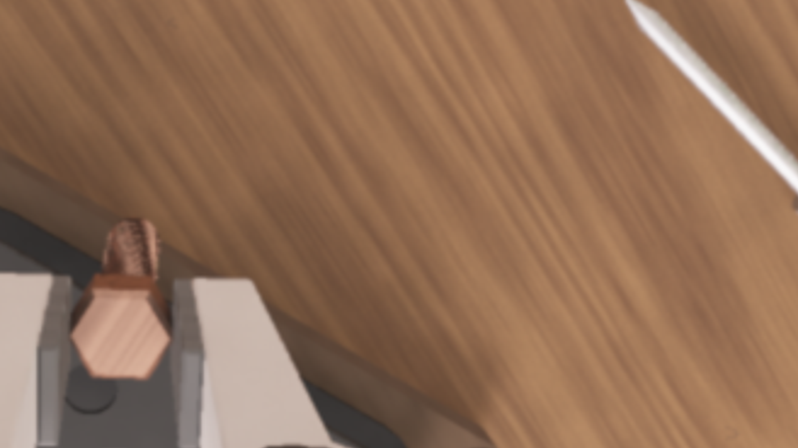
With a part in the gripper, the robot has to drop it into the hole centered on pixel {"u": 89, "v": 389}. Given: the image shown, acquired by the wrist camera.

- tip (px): (133, 239)
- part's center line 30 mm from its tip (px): (122, 322)
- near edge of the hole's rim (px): (91, 363)
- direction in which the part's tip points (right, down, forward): [0.07, -0.39, 0.92]
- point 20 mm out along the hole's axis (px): (85, 439)
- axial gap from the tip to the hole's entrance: 0.33 cm
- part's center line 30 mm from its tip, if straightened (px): (134, 296)
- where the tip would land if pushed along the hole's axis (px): (133, 234)
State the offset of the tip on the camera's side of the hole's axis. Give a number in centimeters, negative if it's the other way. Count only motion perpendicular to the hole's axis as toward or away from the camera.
2.65
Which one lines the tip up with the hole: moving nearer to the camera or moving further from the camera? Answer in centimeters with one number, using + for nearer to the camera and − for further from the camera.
-2.65
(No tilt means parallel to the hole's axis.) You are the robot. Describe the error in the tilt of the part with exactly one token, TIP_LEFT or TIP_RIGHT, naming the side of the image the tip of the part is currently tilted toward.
TIP_RIGHT
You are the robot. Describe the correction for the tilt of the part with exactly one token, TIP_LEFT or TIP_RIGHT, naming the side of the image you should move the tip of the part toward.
TIP_LEFT
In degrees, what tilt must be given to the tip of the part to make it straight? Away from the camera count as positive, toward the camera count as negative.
+7.1°
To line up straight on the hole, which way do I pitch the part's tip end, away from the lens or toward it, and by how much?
Away from the lens, 7.1°
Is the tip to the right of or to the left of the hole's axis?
right
